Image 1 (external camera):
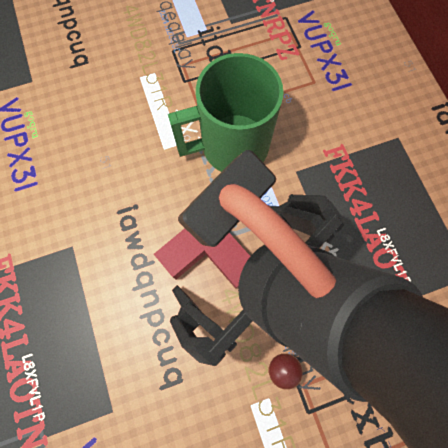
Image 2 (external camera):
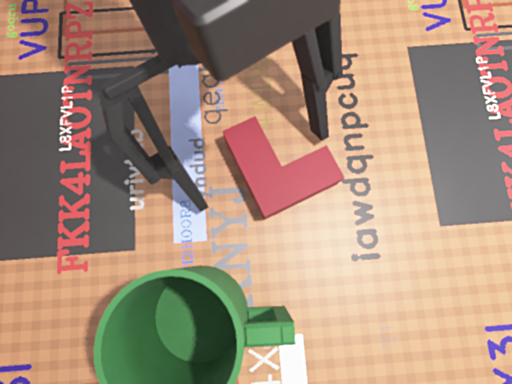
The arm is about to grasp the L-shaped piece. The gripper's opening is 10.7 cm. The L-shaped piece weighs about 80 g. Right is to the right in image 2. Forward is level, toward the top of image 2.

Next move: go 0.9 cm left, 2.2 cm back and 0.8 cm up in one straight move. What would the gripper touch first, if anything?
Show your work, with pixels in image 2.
Path of the gripper's tip: [261, 167] to [250, 191]
Height above the table: 1.1 cm to 2.0 cm
After 1.2 cm, a finger hits the L-shaped piece at [318, 151].
Answer: The L-shaped piece
